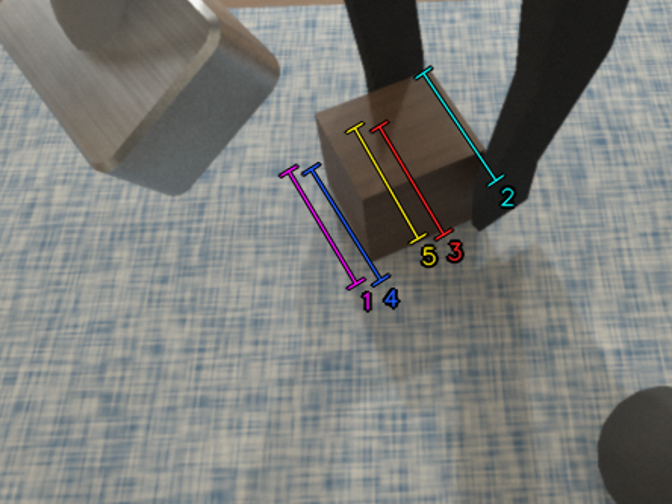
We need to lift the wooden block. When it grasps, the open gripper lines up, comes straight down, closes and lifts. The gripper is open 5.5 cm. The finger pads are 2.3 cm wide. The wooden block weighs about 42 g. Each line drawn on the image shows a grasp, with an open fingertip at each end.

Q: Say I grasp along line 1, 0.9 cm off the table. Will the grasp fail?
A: Yes
